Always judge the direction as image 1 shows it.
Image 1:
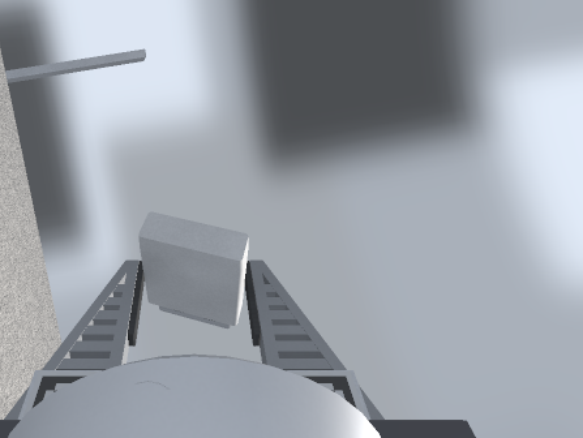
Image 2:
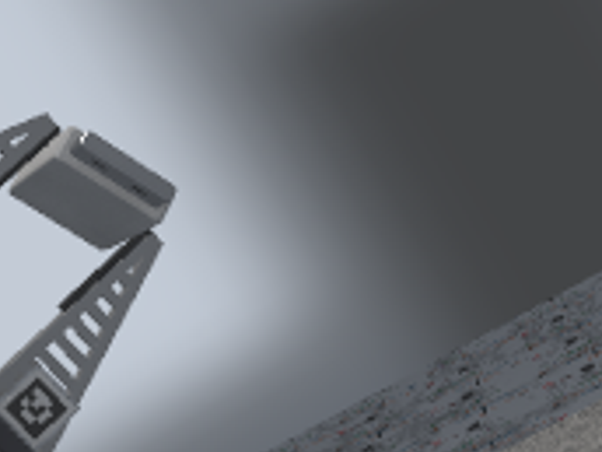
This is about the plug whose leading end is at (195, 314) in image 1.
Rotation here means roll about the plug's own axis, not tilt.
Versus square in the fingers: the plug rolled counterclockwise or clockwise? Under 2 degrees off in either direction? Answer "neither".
clockwise
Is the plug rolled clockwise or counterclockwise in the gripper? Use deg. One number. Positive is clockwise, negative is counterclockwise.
+17
